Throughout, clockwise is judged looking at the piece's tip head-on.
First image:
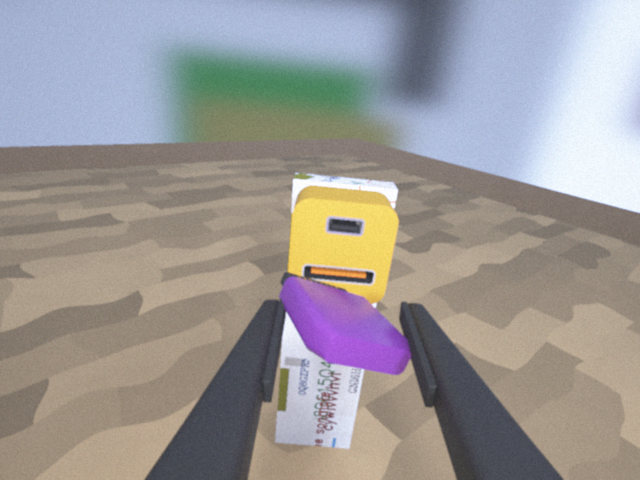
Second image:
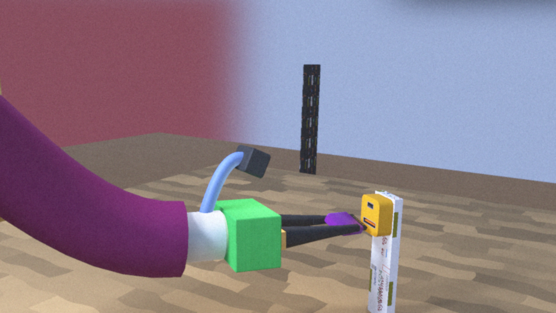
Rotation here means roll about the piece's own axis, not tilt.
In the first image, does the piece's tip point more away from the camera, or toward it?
away
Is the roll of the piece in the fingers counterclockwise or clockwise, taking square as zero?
counterclockwise
